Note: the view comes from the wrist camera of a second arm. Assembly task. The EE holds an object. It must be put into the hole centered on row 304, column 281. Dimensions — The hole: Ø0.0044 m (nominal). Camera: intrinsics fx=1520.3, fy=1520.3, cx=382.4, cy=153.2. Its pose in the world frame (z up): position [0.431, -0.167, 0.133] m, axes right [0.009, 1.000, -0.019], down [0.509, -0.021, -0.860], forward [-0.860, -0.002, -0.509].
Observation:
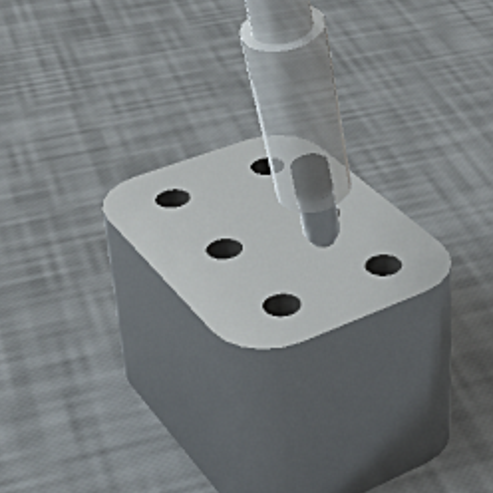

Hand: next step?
Tilt the object's tail end 6° to the right and 7° away from the viewer, pivoting on its tip. Move the object 5 mm to the left and 13 mm away from the viewer. Then guide it straight in.
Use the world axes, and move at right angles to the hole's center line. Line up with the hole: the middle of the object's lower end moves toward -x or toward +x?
-x
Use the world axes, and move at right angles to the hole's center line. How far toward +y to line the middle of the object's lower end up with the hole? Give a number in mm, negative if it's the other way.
-6
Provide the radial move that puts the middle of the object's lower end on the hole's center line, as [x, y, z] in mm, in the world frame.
[-12.9, -5.9, 0.0]
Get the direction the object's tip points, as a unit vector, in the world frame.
[-0.13, 0.10, -0.99]
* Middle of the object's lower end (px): (323, 239)
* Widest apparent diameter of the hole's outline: 37 px
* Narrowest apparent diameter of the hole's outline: 22 px
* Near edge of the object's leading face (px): (324, 247)
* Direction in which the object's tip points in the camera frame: [0.12, 0.78, 0.61]
